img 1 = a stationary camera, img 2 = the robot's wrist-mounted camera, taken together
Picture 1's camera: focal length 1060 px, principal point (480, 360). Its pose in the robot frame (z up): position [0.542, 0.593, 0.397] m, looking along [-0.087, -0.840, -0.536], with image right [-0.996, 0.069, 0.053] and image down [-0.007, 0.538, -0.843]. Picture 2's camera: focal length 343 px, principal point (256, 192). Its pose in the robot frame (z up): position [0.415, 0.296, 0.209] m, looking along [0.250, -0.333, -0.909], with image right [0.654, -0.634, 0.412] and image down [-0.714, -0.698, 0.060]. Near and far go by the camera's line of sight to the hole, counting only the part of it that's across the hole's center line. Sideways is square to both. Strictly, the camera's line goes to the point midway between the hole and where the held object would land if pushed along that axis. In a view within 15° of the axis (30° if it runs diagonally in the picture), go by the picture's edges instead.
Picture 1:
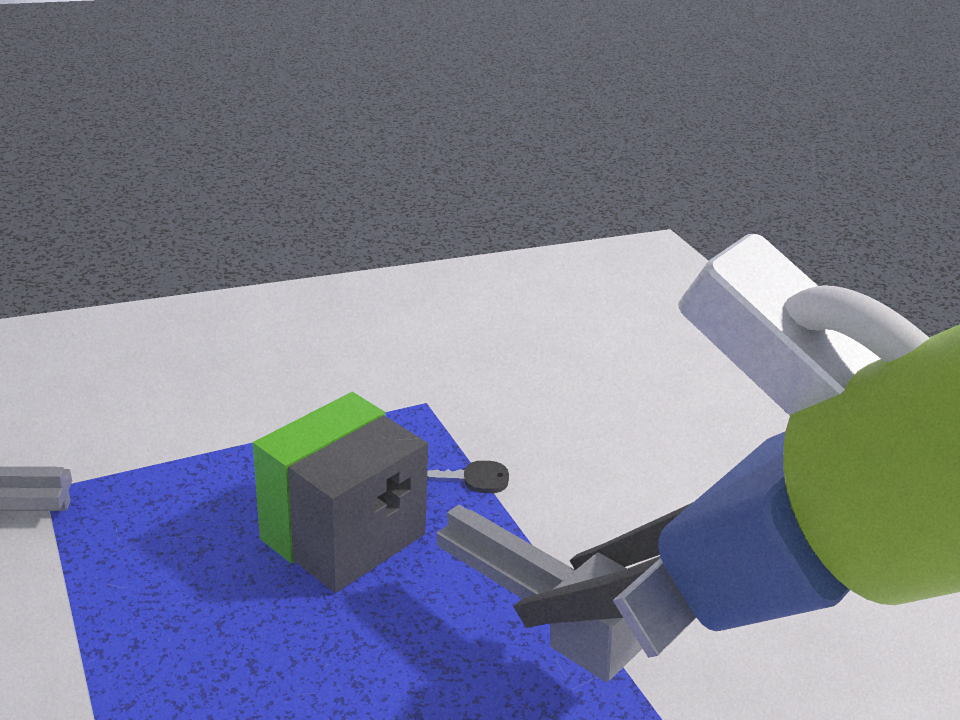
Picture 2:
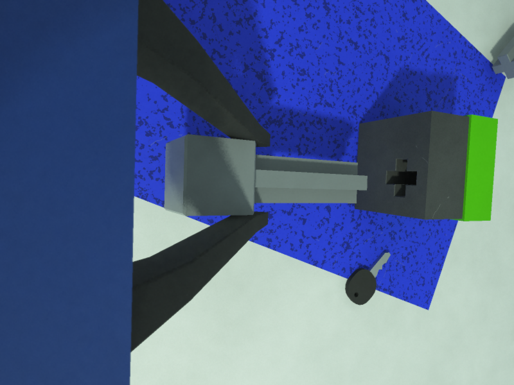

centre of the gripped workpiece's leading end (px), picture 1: (453, 527)
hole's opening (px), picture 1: (393, 494)
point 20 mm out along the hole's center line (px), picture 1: (420, 512)
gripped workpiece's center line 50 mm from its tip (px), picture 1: (529, 572)
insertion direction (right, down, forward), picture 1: [-0.73, -0.40, 0.55]
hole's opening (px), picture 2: (400, 177)
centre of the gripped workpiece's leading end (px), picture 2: (352, 183)
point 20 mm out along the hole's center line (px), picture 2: (376, 176)
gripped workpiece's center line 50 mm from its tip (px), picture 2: (283, 180)
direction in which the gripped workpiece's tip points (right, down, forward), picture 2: [0.88, 0.02, 0.48]
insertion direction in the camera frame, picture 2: [0.91, 0.02, 0.41]
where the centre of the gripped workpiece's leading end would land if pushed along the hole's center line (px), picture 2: (399, 184)
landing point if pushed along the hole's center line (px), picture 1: (399, 491)
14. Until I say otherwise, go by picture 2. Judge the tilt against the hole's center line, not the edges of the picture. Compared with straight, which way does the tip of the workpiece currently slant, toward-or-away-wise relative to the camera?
Away from the camera
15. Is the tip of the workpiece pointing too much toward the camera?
No
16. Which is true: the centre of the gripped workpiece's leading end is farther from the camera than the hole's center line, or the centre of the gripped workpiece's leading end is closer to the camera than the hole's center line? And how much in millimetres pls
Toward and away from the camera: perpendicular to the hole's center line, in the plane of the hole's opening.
farther, 0.5 mm
